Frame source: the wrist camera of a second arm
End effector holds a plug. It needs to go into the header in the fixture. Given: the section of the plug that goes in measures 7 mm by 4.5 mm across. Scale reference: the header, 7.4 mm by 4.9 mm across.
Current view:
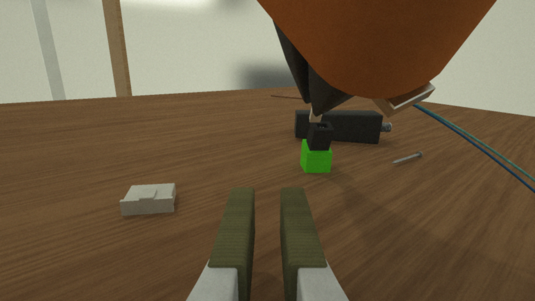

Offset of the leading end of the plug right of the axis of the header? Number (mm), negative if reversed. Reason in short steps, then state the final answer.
Tip at (314, 119), header at (322, 125)
Gap along the axis ≈ 4.4 mm
Pushed straight in, it lands at (313, 125)
Its miss has a component of 8.6 px left
Scale that way ≈ 1.5 px/mm
Offset = 8.6 / 1.5 = 5.7 mm
Final answer: -5.7
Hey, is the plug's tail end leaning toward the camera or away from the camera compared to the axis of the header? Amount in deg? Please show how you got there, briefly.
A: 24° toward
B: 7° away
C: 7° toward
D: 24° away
If it were straight, the plug would be seen about 58° from end-on
It's seen about 34° from end-on
Its tail end leans 58 - 34 = 24° toward the camera, so its tip points away from the camera
Final answer: A
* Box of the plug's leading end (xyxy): [309, 116, 320, 122]
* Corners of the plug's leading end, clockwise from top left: (309, 116), (319, 116), (320, 122), (309, 122)
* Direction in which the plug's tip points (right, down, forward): [0.02, 0.45, 0.89]
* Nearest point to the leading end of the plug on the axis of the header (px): (323, 119)
